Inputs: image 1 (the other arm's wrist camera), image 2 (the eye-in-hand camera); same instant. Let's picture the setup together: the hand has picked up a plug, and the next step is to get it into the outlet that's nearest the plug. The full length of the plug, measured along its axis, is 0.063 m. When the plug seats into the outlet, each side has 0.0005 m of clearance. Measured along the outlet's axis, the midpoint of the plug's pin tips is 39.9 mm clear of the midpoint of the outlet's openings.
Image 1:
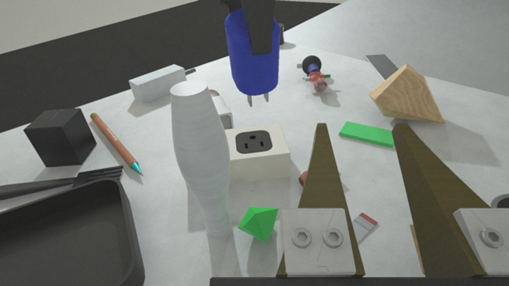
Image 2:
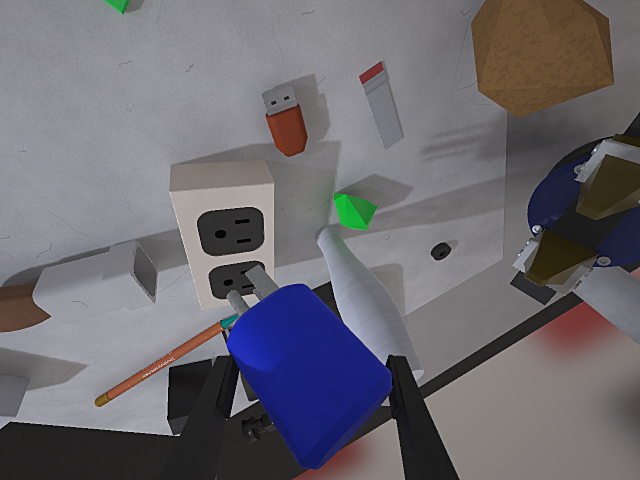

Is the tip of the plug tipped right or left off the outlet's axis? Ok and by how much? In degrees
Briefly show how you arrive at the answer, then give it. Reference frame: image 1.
Tip at [255, 97]
30 mm back along its center line: [254, 66]
If it were straight, that would be at [252, 57]
The difference has a component of 0.6 px right
At about 1.48 px/mm, that's 0.6 / 1.48 = 0.4 mm
Its rear end leans asin(0.4 / 30) = 1° that way, so its tip points left
Final answer: left, 1°

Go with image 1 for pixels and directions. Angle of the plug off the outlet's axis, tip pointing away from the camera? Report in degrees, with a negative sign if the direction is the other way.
21

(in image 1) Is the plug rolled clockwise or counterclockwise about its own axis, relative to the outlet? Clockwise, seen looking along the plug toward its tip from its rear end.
counterclockwise

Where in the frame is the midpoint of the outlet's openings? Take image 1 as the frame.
[253, 141]

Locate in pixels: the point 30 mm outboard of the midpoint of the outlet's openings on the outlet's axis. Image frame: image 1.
[250, 109]

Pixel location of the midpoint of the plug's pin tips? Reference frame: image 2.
[244, 285]

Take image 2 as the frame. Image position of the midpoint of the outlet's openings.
[232, 232]

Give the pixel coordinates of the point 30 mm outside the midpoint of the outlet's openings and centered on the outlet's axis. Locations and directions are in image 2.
[241, 275]

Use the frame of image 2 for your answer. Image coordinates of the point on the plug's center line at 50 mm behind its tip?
[325, 388]

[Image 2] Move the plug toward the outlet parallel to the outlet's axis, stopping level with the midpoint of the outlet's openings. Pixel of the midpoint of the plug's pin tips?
[232, 225]

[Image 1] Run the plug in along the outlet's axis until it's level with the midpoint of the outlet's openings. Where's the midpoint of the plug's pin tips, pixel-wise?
[259, 140]

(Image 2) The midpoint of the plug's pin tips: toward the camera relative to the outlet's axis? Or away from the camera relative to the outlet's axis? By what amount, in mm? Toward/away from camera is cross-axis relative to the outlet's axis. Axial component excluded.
toward, 4.8 mm

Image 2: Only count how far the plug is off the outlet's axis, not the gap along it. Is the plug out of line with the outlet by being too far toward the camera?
Yes
